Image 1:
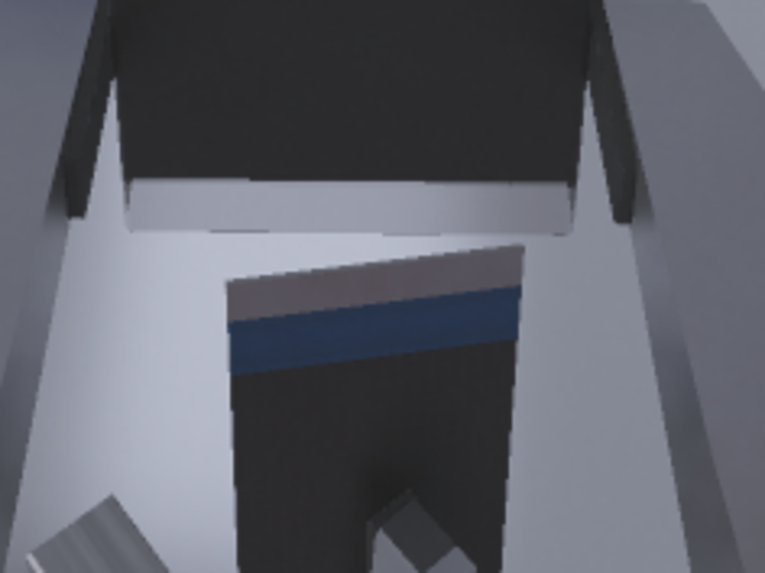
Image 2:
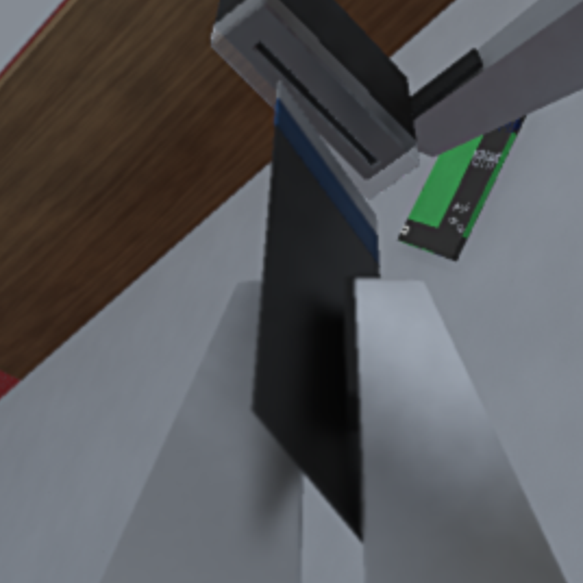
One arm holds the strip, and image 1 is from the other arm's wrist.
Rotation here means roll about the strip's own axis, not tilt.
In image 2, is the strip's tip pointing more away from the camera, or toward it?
away

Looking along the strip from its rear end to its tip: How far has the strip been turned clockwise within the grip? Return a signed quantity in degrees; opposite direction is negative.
-31.1

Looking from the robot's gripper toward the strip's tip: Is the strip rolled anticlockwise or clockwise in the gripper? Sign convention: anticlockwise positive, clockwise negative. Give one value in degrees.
31.1

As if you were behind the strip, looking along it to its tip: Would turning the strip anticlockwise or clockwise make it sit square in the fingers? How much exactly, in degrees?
clockwise, 31.1°
